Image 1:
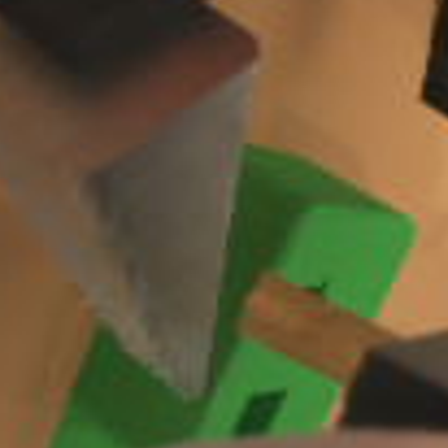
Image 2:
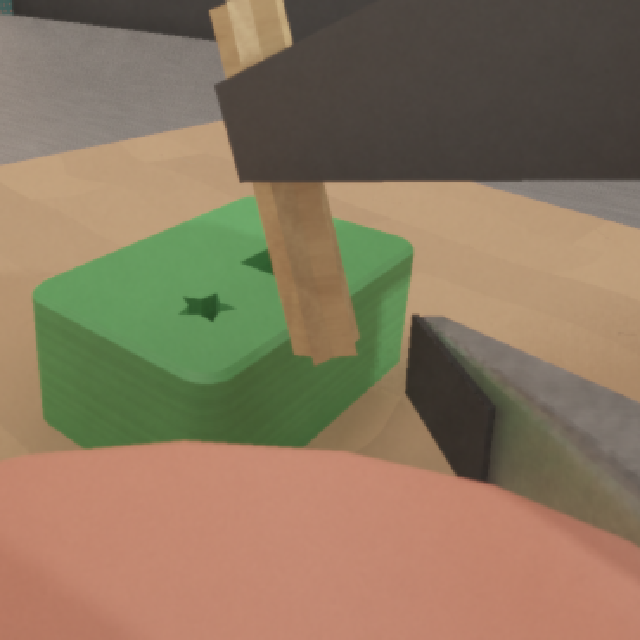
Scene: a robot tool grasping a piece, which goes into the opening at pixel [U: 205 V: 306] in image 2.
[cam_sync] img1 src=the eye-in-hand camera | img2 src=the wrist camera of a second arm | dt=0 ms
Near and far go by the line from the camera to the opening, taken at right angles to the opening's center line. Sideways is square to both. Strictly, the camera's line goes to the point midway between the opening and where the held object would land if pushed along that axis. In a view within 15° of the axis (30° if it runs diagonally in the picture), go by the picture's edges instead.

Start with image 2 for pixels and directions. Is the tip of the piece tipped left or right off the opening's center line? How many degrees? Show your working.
Tip at (329, 350)
50 mm back along its center line: (264, 75)
If it were straight, that would be at (355, 70)
The difference has a component of 88.2 px left
At about 6.31 px/mm, that's 88.2 / 6.31 = 14.0 mm
Its rear end leans asin(14.0 / 50) = 16° that way, so its tip points right
Final answer: right, 16 degrees
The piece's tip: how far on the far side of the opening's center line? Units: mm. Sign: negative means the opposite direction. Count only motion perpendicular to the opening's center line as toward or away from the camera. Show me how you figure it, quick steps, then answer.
Image 2: tip at (329, 350), opening at (205, 306)
Image 1: tip at (252, 299), opening at (312, 302)
Let g be the gap along the axis, d the offset away from image 2's camera, and s the offset to the right in image 2
s ≈ 24.5 mm
In image 2 it looks -7.3 mm out along the axis: 0.87 g + 0.48 d - 0.04 s = -7.3
In image 1 it looks 5.5 mm across the axis (down is positive): 0.63 d + 0.77 s = 5.5
Solving: g = 4.4 mm, d = -21.2 mm
Final answer: -21.2
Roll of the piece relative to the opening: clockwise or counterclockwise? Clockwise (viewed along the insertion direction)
counterclockwise
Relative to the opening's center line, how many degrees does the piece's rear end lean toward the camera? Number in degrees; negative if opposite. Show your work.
If it were straight, the piece would be seen about 58° from end-on
It's seen about 68° from end-on
Its rear end leans 68 - 58 = 10° away from the camera, so its tip points toward the camera
Final answer: -10
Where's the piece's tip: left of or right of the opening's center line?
right
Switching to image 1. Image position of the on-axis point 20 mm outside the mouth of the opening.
(388, 351)
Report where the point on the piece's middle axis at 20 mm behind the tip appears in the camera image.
(352, 350)
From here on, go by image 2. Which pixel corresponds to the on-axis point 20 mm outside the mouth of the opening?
(206, 220)
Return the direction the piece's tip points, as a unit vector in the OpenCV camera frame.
[0.26, 0.95, 0.17]
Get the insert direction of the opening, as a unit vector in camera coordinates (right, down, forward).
[0.00, 0.92, 0.38]
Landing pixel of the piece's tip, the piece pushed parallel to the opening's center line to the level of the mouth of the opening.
(327, 371)
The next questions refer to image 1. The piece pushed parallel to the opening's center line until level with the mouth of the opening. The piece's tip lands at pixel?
(233, 287)
